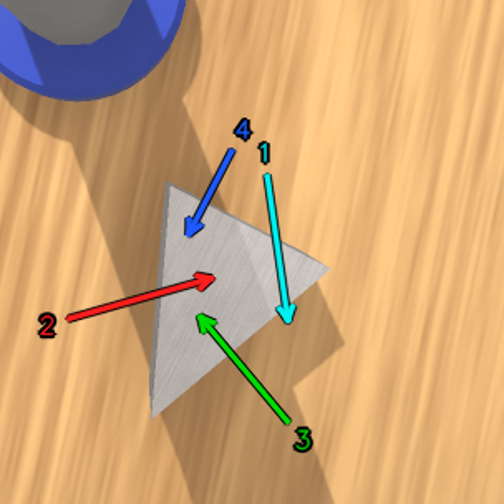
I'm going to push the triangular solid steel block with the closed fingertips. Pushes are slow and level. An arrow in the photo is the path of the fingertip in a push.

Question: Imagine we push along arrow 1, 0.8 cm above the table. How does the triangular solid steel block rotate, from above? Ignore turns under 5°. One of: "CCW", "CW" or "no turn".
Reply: CW
